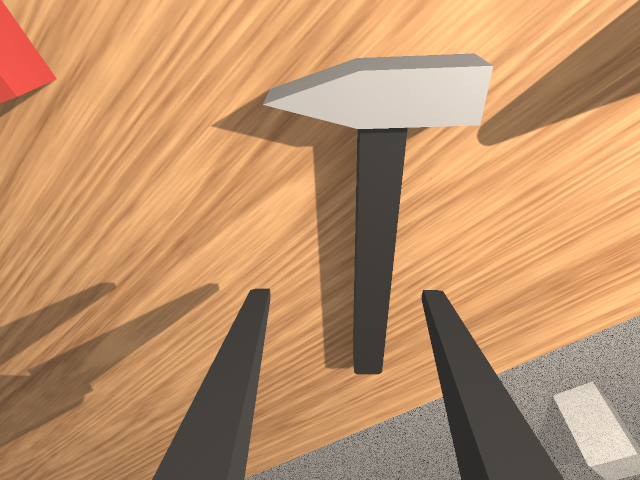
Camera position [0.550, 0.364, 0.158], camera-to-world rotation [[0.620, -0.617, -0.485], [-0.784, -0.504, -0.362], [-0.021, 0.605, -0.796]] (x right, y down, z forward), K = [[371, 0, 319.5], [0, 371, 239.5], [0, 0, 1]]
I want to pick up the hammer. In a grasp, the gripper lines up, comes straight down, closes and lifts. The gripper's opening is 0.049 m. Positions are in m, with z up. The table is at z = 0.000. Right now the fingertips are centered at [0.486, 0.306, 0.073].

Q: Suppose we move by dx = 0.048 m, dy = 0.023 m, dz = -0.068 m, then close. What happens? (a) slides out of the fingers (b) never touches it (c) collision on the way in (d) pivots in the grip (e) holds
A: c

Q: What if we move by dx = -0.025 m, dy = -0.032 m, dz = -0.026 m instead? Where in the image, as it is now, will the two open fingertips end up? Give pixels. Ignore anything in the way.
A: [307, 314] and [418, 315]

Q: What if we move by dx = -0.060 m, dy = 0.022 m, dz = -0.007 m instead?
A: [142, 336] and [265, 338]

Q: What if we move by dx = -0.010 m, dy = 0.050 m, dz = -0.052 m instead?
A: [169, 155] and [291, 155]

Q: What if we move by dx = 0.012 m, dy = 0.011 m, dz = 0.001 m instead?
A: [259, 256] and [426, 257]

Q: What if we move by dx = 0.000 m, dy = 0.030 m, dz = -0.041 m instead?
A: [219, 180] and [347, 180]

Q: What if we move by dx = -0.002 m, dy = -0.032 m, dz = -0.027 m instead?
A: [338, 283] and [457, 284]
